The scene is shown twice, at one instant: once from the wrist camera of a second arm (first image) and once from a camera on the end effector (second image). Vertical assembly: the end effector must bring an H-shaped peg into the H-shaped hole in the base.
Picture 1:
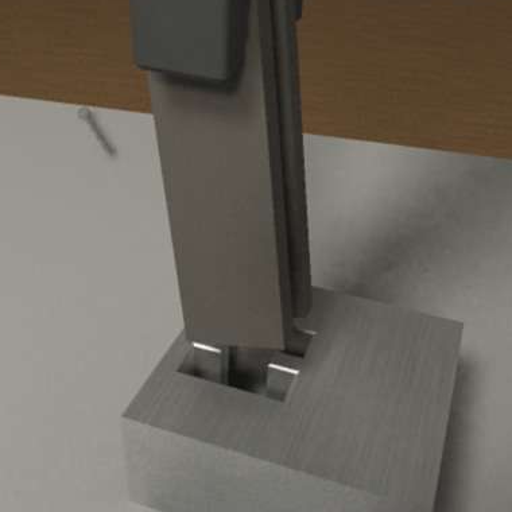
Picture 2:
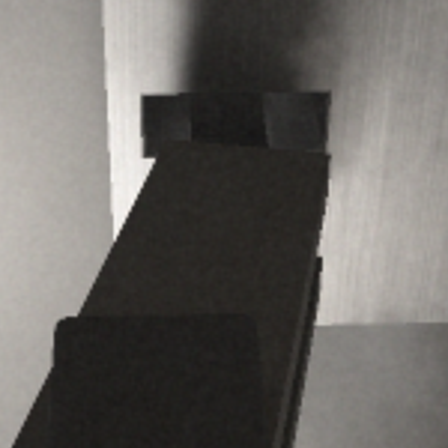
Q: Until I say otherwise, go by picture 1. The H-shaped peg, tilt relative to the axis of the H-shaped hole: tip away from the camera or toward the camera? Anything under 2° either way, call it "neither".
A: Toward
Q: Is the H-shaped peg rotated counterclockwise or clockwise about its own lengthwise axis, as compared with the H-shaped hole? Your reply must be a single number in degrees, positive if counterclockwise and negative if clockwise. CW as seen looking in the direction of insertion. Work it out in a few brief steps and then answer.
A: Across its tip, its midline runs from (206, 320) to (299, 326)
Matched to the H-shaped hole, that would run from (206, 320) to (299, 326)
So it's rolled about 0°
Answer: 0
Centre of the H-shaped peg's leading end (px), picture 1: (252, 323)
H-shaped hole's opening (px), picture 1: (248, 350)
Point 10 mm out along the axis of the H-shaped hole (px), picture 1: (250, 325)
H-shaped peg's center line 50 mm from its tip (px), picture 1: (234, 151)
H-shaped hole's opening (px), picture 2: (233, 170)
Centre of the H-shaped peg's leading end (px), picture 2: (244, 220)
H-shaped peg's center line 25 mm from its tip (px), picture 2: (222, 289)
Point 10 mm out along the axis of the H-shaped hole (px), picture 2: (237, 202)
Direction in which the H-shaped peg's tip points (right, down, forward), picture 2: [0.20, -0.47, 0.86]
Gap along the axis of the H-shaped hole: 12.7 mm
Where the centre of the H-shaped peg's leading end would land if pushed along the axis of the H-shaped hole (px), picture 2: (239, 179)
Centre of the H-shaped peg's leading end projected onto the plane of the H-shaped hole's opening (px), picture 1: (249, 355)
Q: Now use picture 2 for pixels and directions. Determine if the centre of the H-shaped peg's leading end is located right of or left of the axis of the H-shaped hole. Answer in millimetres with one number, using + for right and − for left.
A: 0.9
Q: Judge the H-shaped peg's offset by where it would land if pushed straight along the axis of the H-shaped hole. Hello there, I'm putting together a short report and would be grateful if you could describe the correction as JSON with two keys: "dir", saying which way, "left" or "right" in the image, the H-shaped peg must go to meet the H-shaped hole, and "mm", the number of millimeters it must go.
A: {"dir": "left", "mm": 0.9}
